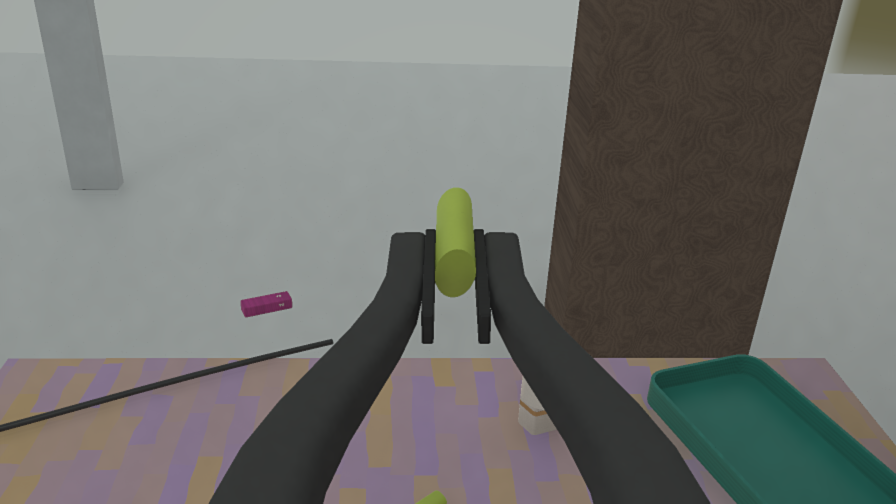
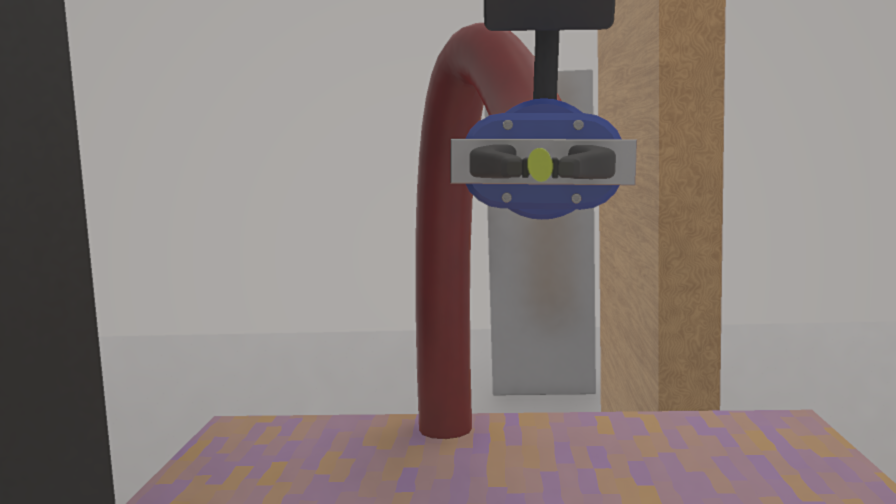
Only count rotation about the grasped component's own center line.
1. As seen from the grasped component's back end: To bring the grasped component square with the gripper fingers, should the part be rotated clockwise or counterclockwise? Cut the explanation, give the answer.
counterclockwise
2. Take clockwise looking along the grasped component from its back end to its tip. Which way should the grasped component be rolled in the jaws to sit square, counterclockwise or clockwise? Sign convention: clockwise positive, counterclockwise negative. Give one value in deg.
-10
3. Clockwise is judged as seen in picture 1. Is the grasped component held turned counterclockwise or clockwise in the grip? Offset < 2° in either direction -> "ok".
clockwise
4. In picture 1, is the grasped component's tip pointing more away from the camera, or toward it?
away
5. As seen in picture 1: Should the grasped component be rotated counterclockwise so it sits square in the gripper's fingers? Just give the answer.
yes
